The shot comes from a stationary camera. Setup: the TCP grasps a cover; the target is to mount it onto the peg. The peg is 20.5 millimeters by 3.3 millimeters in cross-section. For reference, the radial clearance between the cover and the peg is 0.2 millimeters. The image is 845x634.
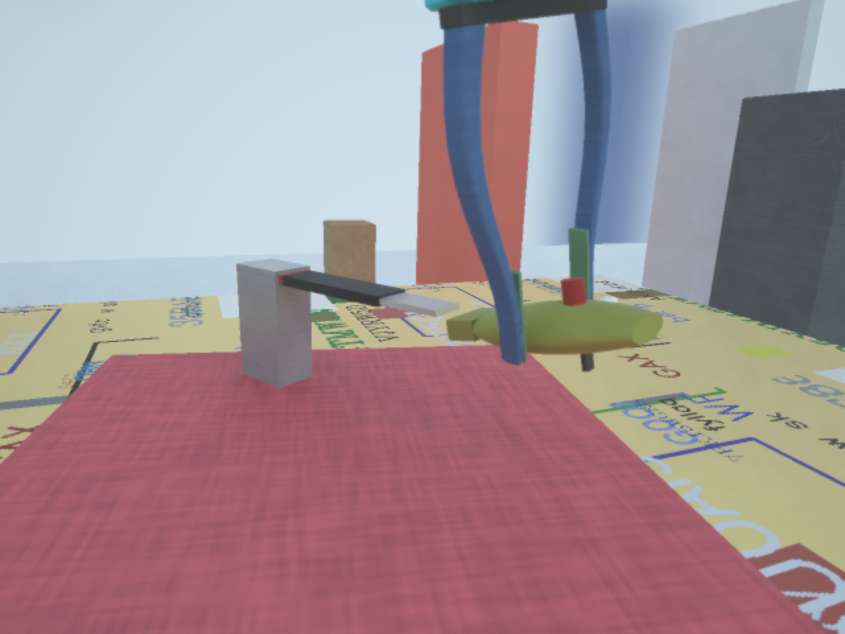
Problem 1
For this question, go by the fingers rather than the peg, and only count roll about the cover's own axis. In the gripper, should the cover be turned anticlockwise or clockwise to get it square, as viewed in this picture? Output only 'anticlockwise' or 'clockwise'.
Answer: anticlockwise

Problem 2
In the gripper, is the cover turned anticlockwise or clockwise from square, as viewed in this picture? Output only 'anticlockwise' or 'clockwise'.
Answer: clockwise

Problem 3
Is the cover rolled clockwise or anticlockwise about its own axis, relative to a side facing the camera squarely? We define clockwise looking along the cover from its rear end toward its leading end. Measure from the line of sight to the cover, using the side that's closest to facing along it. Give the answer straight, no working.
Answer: Anticlockwise

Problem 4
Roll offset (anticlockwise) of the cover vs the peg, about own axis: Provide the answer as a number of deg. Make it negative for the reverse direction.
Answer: 3

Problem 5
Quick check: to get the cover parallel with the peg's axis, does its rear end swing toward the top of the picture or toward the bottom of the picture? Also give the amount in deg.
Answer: 9° down

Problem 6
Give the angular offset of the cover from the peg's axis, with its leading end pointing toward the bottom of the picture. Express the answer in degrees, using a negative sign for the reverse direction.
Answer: 9

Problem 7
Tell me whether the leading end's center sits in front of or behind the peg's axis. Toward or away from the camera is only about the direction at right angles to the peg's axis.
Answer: In front

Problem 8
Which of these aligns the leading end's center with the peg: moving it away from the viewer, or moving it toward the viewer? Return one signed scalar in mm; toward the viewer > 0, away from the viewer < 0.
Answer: -5.6

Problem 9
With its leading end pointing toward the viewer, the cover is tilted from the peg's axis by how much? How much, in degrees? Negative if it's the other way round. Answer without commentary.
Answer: -10

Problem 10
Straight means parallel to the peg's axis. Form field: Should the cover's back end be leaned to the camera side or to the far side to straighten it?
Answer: The back end should be leaned 10° to the far side.

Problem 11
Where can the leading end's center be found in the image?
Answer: [465, 323]

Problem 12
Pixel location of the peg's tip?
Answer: [447, 310]

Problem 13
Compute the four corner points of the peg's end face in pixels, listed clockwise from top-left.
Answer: [435, 310], [459, 303], [459, 309], [435, 317]

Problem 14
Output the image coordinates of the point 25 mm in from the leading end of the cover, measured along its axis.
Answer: [507, 324]

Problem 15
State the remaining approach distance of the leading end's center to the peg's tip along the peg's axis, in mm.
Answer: 15.3 mm

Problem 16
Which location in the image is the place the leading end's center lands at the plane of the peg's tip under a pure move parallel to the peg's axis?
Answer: [439, 317]
